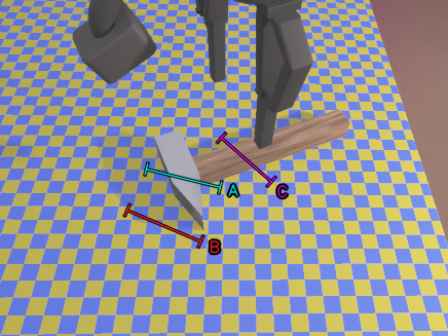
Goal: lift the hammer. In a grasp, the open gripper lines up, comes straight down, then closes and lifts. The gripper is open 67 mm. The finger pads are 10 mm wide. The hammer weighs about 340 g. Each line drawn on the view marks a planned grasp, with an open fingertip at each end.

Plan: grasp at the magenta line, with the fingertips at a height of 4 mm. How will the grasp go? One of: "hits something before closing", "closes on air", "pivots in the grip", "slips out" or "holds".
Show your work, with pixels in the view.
Open fingertips: (221, 137) and (271, 181)
Way in: clear.
The fingers overlap it by 14 mm from their tips.
Width at the pads: 25 mm
Once gripped, the pads press on it about 15° from head-on.
Weight: about 340 g
Center of mass: (191, 169), 51 mm horizontally from the middle of where it's gripped
That's more twist than the pads can resist.
Answer: pivots in the grip
